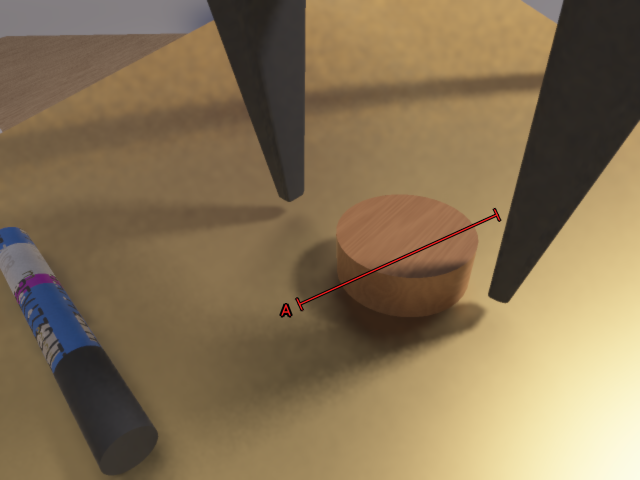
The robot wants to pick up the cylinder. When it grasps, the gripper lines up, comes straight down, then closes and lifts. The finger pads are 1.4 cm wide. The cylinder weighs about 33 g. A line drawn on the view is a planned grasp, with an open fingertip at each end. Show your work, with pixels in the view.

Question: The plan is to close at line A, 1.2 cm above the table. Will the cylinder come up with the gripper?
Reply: Open fingertips: [299, 304] and [496, 214]
Way in: clear.
The fingers overlap it by 0.9 cm from their tips.
Width at the pads: 5.7 cm
Once gripped, the pads press on it head-on.
Weight: about 33 g
Center of mass: [403, 250], 0.5 cm horizontally from the middle of where it's gripped
The pads can hold that.
Answer: Yes.
